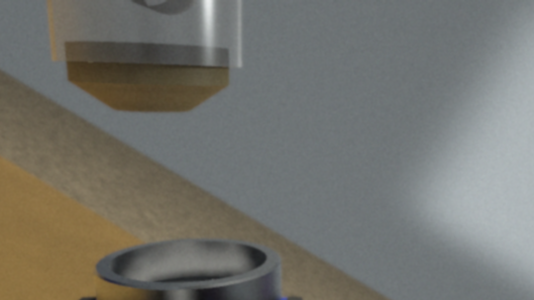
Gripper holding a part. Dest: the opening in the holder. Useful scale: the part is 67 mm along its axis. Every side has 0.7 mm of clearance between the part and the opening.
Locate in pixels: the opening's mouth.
(189, 259)

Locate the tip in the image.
(152, 110)

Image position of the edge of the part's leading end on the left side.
(113, 109)

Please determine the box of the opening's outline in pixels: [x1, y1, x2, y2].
[109, 241, 266, 282]

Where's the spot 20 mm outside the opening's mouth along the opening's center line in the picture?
(183, 151)

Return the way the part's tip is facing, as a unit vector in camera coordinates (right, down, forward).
[-0.03, 0.95, 0.30]

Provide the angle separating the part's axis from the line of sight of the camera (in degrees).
87°

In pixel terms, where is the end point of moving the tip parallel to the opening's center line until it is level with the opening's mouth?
(162, 255)

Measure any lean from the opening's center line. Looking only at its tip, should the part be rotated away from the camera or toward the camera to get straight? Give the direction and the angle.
Toward the camera, 2°

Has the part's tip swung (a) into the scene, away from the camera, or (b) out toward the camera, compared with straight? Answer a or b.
a

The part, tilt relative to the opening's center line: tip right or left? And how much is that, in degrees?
left, 2°

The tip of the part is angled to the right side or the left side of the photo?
It is angled to the left side.

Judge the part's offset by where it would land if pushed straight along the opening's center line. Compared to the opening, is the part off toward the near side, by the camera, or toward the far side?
Toward the far side, 4 mm.

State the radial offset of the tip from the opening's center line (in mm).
6 mm
